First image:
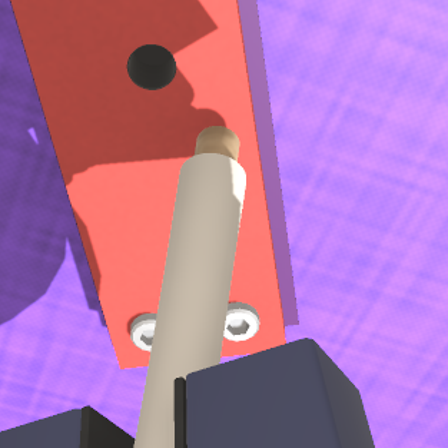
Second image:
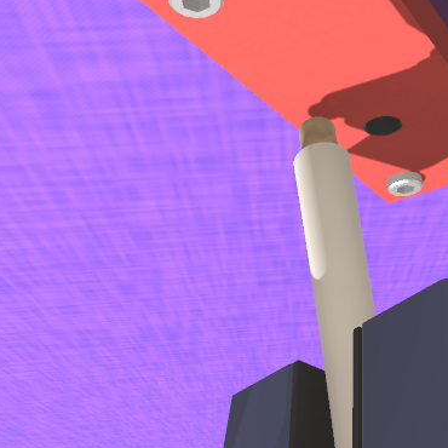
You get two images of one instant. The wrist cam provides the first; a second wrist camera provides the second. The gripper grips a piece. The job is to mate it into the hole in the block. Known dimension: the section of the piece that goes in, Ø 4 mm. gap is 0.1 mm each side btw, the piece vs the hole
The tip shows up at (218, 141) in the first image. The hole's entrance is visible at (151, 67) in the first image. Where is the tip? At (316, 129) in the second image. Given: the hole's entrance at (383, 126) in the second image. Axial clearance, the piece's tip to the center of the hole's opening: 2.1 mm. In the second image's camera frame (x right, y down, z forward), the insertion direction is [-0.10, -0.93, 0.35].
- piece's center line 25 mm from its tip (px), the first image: (184, 361)
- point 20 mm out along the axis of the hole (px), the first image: (141, 187)
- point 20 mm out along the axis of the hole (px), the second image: (403, 287)
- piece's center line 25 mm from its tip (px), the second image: (347, 322)
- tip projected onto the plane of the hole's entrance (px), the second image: (315, 112)
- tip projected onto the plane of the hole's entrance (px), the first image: (218, 129)
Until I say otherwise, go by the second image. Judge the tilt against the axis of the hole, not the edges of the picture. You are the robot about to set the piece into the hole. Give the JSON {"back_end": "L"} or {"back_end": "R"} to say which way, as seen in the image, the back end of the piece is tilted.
{"back_end": "R"}
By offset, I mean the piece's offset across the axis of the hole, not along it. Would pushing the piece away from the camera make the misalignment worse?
No
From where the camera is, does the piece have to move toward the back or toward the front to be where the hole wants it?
back
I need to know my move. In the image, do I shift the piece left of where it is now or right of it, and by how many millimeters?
Right of it, 7.5 mm
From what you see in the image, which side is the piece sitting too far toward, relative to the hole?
The left
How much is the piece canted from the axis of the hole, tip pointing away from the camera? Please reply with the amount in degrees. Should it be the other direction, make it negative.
14
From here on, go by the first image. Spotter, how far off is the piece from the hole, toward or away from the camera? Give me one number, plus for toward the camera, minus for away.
-6.3 mm
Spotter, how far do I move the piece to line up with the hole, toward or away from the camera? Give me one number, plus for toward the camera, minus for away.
+6.3 mm
